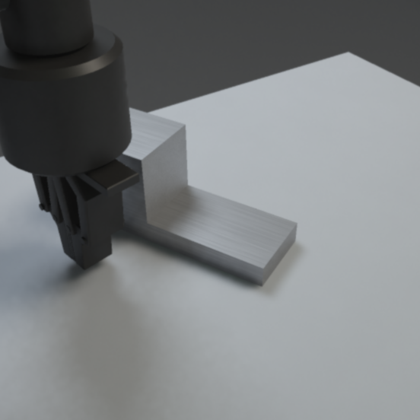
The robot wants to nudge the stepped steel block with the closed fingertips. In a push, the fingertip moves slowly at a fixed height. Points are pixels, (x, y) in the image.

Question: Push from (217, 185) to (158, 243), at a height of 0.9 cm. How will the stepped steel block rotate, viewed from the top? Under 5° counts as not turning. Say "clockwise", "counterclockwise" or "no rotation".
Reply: clockwise
